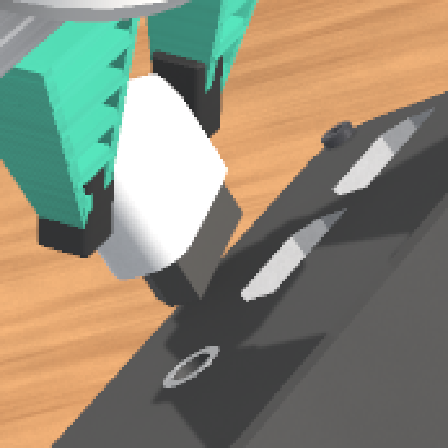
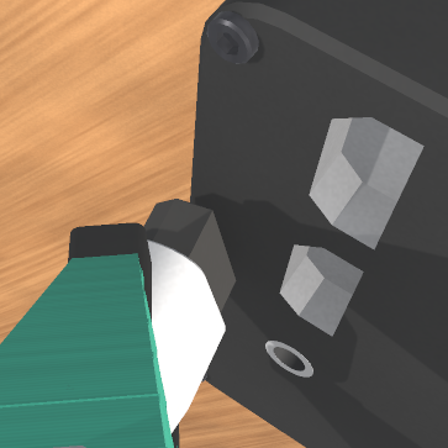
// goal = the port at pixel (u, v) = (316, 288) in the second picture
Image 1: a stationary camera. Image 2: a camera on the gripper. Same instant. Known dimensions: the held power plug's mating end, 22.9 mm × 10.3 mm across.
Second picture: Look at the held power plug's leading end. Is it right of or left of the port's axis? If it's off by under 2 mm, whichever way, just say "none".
Left
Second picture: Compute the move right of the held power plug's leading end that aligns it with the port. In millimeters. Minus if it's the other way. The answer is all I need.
20.0
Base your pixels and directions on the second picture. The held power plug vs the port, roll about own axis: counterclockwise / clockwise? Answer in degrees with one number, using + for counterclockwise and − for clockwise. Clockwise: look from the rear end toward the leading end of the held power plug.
12
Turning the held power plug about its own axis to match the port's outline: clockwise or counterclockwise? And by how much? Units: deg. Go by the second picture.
12 degrees clockwise
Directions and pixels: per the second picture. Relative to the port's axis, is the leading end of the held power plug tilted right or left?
Left
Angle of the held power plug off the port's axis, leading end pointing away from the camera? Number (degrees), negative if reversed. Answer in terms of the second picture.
-4
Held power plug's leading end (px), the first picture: x=198, y=263
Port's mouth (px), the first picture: x=288, y=257
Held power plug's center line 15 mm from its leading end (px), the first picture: x=153, y=194
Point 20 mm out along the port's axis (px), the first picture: x=220, y=158
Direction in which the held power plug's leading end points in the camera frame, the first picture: [0.51, 0.77, 0.39]
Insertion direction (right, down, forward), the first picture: [0.56, 0.80, 0.21]
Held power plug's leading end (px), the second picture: x=196, y=237
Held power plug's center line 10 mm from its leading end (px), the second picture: x=169, y=290
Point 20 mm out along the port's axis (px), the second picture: x=247, y=388
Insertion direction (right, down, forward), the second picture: [0.55, -0.71, 0.44]
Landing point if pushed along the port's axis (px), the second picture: x=209, y=221
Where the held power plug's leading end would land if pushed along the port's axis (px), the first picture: x=210, y=280
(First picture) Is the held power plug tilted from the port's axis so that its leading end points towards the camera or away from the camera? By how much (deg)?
11 degrees away
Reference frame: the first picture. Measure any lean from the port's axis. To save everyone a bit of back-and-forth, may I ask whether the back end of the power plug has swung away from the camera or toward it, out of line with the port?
Toward
